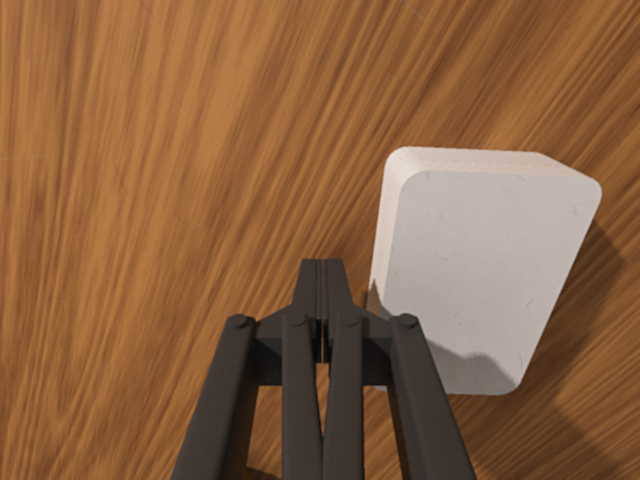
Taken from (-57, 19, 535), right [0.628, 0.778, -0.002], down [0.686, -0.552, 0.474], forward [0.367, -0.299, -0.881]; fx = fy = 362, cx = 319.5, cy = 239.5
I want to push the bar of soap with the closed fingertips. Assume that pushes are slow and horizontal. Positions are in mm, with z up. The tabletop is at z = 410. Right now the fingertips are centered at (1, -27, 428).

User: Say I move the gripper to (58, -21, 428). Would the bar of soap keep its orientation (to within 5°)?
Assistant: No.

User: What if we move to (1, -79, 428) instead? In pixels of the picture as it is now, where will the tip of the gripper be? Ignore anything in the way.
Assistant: (221, 346)

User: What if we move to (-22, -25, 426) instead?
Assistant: (283, 229)

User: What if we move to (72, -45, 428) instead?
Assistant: (390, 403)

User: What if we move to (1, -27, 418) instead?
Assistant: (322, 265)
